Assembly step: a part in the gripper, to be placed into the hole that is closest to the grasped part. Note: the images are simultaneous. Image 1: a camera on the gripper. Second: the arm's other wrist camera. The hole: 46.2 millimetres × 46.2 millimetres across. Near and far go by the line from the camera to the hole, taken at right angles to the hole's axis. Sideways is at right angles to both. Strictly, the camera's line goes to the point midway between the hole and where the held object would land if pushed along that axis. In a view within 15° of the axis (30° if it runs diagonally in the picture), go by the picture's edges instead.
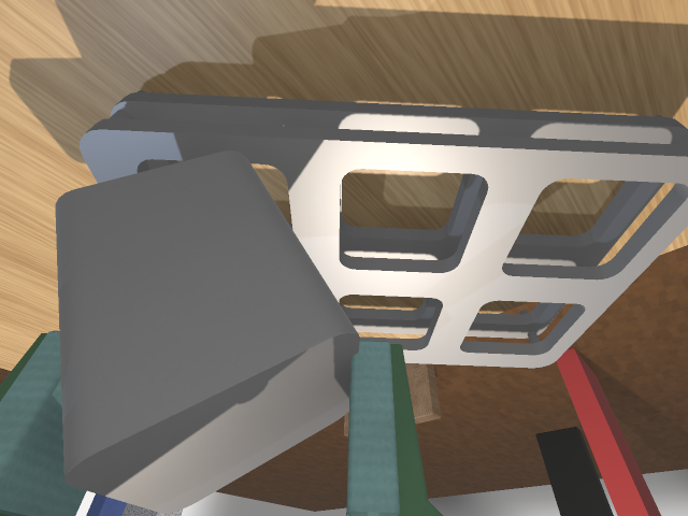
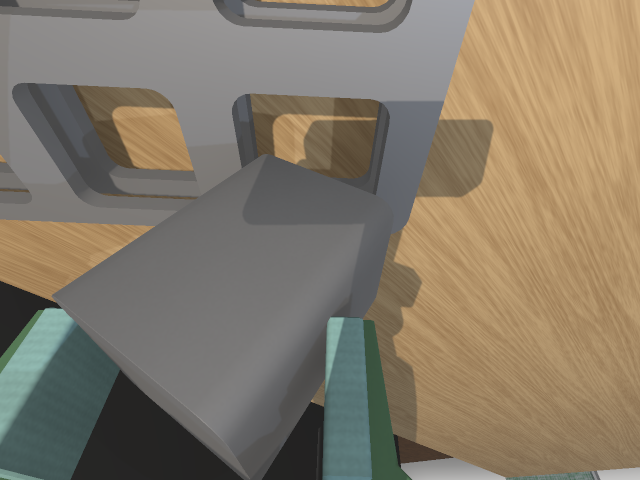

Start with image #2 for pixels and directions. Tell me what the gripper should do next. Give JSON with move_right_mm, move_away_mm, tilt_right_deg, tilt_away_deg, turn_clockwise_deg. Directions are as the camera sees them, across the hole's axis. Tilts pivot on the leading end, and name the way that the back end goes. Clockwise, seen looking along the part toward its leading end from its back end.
{"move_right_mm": -4.3, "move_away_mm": -11.4, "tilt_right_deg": 31, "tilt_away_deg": 0, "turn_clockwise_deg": 1}
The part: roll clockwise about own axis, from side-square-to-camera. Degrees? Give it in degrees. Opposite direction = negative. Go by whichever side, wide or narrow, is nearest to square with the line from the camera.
-28.7
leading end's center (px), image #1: [184, 234]
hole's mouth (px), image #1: [225, 220]
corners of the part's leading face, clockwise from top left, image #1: [42, 197], [245, 145], [270, 257], [132, 309]
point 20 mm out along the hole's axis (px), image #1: [207, 263]
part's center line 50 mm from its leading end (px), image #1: [239, 390]
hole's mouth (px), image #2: [310, 165]
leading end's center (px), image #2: [319, 233]
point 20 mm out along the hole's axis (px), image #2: [307, 206]
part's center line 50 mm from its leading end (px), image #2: [195, 364]
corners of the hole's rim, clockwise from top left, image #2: [228, 92], [393, 100], [371, 219], [249, 213]
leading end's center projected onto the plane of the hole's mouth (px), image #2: [321, 193]
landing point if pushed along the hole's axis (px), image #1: [205, 192]
